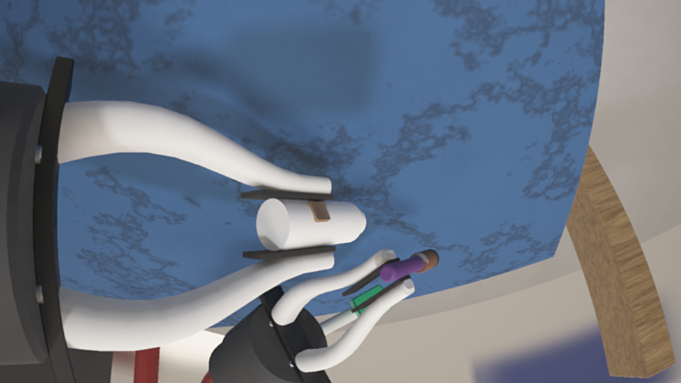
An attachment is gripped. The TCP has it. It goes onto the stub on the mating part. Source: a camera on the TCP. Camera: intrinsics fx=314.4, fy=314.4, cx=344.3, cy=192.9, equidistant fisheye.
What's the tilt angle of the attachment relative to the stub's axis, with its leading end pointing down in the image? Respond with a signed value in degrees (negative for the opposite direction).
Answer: -1.1
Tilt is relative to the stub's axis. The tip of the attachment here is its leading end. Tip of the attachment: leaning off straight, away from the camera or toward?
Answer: Toward
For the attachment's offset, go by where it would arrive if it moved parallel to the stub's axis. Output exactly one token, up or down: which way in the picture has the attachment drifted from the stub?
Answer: up
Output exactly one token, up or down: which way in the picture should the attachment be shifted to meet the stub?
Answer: down
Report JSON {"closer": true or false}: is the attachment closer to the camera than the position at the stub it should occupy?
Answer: {"closer": false}
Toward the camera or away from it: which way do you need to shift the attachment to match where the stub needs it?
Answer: Toward
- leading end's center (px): (355, 221)
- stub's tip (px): (386, 273)
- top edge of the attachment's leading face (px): (353, 208)
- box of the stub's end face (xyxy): [380, 267, 392, 280]
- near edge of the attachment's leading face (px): (366, 219)
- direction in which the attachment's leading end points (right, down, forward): [0.60, 0.05, 0.80]
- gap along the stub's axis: 0.6 mm
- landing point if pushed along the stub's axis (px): (355, 221)
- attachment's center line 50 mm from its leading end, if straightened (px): (289, 220)
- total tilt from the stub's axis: 4.5°
